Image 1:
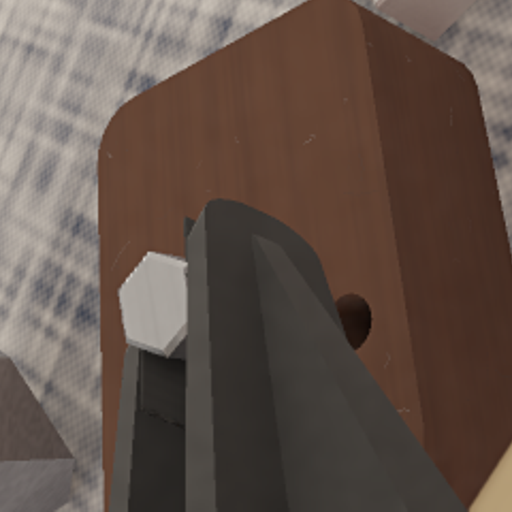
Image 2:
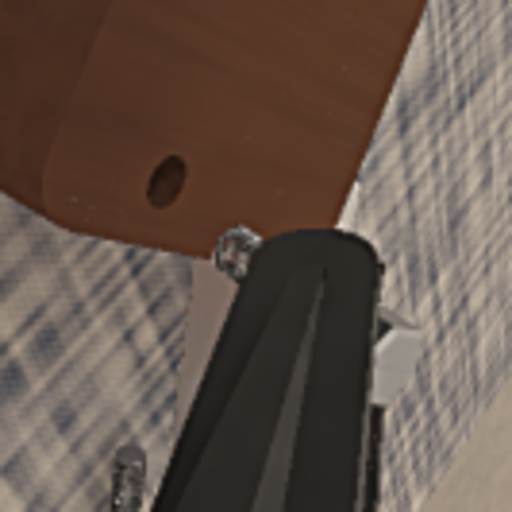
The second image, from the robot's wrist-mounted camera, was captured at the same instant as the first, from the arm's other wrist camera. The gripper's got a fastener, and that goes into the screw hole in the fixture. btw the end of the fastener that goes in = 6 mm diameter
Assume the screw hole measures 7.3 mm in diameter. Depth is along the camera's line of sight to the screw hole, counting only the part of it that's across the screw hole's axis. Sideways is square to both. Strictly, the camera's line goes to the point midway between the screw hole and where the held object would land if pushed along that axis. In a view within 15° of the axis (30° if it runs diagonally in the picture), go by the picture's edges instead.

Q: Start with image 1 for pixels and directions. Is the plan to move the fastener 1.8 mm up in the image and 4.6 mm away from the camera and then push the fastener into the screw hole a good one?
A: Not yet. Swing the fastener's tail end 5 degrees up in the image and 12 degrees away from the camera, pivoting on its tip. Then make that move, and guide it straight in.

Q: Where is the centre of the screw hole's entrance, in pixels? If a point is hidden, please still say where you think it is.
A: (348, 323)

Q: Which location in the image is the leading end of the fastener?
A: (293, 321)

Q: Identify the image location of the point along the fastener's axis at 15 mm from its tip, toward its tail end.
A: (220, 311)

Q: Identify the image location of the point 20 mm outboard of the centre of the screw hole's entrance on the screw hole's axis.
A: (238, 287)

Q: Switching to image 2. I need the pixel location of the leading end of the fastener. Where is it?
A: (231, 248)

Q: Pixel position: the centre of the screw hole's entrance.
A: (166, 182)

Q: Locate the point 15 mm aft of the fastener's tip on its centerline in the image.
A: (316, 314)

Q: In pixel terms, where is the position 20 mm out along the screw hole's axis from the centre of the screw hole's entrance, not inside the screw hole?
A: (294, 245)

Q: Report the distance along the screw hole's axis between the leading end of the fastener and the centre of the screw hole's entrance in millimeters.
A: 14.5 mm

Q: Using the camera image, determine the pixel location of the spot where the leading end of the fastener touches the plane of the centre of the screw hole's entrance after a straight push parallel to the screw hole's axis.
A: (140, 200)

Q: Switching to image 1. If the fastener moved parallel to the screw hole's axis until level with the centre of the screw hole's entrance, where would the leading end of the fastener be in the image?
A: (372, 345)

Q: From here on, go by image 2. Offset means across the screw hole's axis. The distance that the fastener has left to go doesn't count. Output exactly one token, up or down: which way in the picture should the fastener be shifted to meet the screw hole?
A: up
